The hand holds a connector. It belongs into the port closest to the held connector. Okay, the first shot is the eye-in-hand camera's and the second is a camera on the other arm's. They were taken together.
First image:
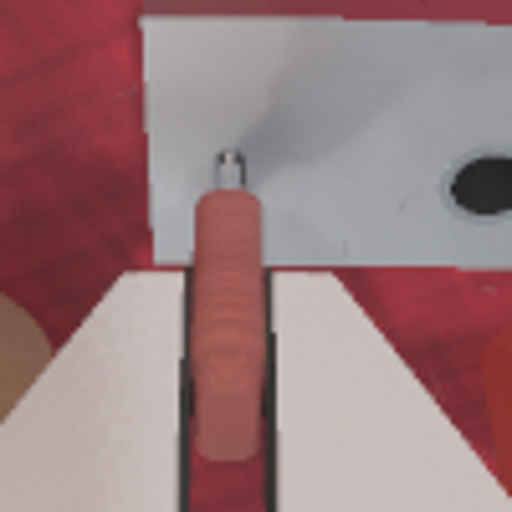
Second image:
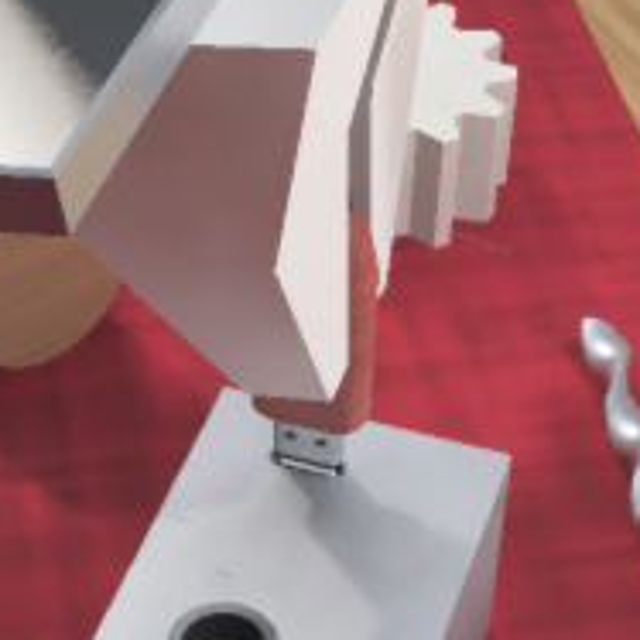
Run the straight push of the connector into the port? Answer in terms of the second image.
Yes. It's lined up and straight, so guide it straight in.
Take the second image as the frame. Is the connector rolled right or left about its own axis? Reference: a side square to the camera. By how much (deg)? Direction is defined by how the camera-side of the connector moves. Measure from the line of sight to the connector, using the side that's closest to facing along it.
Left, 15.9°
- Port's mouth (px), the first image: (229,181)
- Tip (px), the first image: (229,189)
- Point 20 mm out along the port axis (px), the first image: (228,311)
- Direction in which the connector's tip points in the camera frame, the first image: [-0.01, -0.76, 0.65]
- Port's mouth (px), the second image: (308,461)
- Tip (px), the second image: (308,453)
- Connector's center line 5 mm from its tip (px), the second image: (309,421)
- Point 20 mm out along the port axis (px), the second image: (313,329)
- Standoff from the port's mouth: 1.4 mm
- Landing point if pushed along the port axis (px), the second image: (308,461)
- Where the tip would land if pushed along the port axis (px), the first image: (229,181)
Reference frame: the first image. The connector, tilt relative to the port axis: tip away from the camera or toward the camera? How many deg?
Away, 0.1°
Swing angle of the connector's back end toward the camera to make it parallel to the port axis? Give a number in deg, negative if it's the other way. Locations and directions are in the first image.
-0.1
